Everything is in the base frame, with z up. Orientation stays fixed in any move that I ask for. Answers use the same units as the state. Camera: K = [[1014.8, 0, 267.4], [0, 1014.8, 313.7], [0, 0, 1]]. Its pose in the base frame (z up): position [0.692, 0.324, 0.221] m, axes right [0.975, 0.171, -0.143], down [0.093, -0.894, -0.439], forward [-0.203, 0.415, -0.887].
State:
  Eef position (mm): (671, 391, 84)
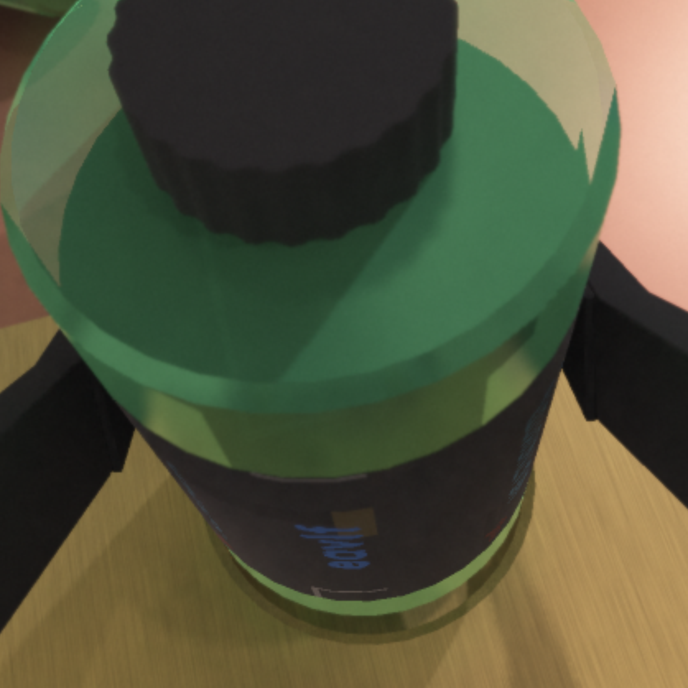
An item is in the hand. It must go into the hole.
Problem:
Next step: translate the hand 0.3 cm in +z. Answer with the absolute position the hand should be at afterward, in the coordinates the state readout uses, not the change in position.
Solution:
(671, 391, 87)
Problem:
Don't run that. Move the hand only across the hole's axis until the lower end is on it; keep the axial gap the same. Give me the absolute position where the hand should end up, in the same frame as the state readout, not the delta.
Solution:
(671, 391, 84)
